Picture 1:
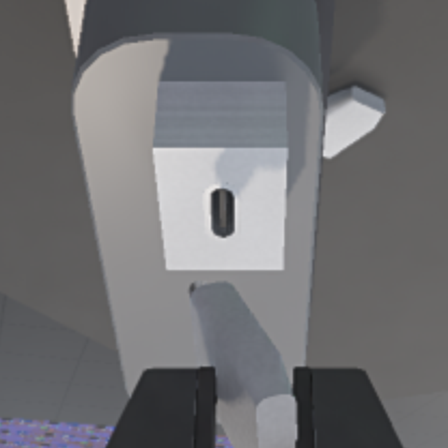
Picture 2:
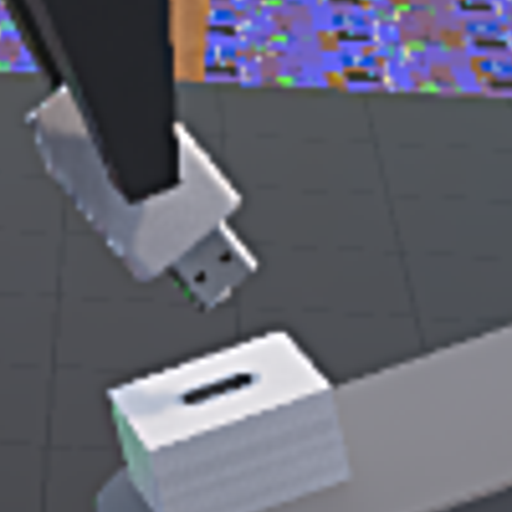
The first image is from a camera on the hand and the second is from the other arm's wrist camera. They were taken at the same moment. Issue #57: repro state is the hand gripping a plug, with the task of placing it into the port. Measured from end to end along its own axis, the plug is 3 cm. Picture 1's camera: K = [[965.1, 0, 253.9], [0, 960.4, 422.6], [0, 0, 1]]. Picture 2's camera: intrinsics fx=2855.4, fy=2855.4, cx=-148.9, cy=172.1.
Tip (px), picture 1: (200, 309)
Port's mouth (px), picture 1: (222, 213)
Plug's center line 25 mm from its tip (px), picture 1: (263, 414)
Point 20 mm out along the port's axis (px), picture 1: (219, 334)
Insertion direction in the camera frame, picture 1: [0.00, -0.84, 0.54]
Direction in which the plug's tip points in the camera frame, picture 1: [-0.31, -0.54, 0.78]
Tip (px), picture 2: (229, 289)
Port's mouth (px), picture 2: (217, 389)
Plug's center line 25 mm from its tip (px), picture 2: (90, 120)
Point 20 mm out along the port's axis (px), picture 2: (179, 237)
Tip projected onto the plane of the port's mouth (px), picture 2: (253, 388)
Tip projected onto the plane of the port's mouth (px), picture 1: (203, 232)
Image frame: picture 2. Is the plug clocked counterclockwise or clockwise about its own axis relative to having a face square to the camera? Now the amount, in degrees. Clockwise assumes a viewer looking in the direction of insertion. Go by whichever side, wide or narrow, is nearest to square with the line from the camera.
Hard to tell from this view: somewhere between 13° clockwise and 20° counterclockwise. I'd look again from closer, or from another side.
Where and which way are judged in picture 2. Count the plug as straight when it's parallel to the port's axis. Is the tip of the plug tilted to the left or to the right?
The tip is tilted to the right.
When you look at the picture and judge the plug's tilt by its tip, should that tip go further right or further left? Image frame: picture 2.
The tip should go further left.
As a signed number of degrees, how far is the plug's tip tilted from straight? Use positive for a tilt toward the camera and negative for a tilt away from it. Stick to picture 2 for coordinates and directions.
+14°
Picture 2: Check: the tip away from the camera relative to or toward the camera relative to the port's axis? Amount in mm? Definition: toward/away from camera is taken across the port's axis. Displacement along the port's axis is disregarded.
Toward, 1.9 mm
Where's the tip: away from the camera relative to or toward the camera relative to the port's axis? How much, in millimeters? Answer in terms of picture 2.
Toward, 1.9 mm
